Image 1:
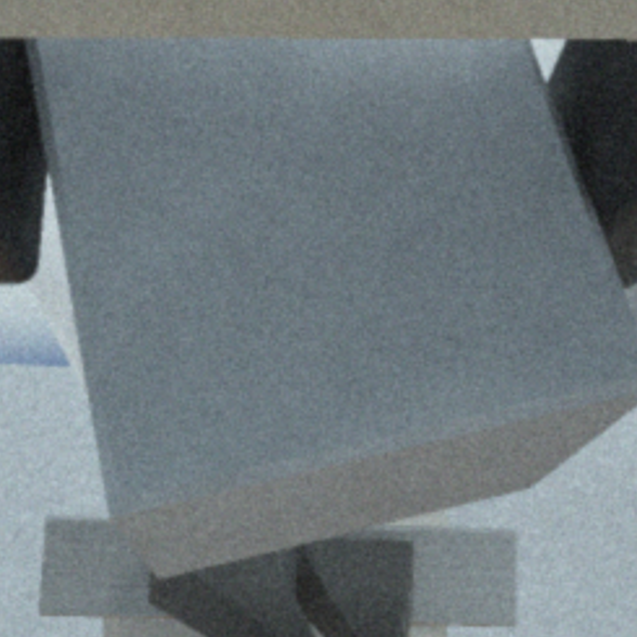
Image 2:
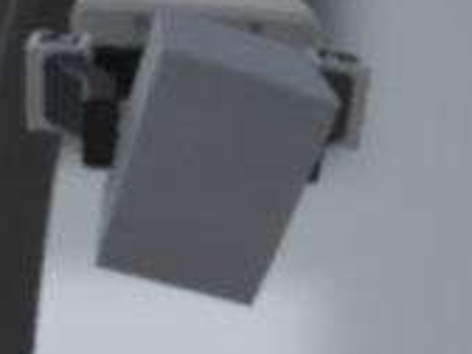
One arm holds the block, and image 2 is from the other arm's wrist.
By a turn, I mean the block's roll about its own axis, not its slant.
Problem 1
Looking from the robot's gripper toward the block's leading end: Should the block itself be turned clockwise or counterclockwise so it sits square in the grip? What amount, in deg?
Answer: clockwise, 14°

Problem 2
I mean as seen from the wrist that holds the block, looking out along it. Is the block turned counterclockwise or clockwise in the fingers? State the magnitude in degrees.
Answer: counterclockwise, 14°

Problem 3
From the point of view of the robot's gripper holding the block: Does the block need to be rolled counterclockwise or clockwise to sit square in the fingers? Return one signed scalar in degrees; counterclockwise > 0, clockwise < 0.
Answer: -14

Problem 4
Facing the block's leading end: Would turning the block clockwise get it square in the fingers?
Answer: no
